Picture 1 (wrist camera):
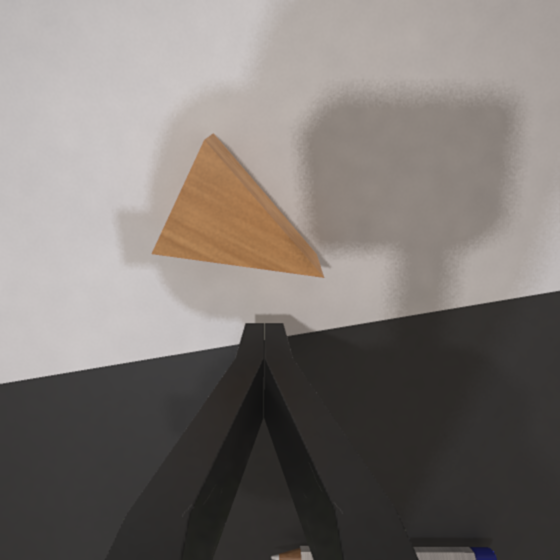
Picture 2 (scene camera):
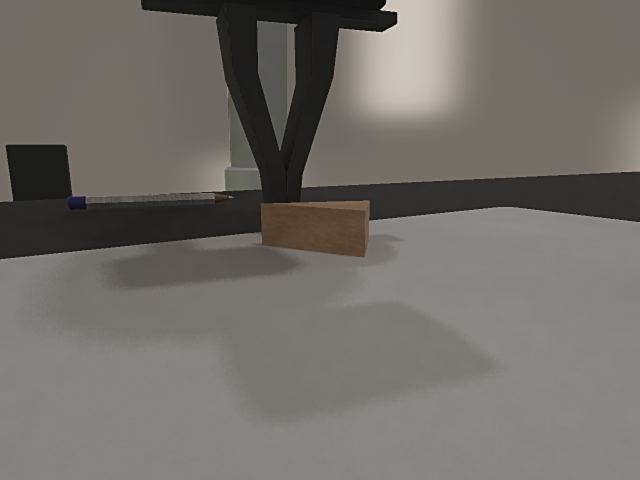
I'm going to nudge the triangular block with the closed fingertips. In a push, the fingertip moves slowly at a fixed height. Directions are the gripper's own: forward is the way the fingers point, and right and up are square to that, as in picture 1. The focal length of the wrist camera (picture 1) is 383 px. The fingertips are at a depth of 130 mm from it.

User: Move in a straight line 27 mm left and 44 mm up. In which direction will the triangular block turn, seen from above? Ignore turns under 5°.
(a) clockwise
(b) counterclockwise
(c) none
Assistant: a

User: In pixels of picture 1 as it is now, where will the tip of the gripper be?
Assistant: [171, 225]

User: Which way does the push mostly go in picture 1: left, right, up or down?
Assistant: up

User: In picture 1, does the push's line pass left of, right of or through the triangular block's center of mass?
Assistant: Left of it

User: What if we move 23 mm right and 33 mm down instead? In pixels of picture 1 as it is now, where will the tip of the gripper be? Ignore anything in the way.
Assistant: [324, 423]

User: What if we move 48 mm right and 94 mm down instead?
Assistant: [369, 522]

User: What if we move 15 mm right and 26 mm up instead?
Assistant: [313, 283]
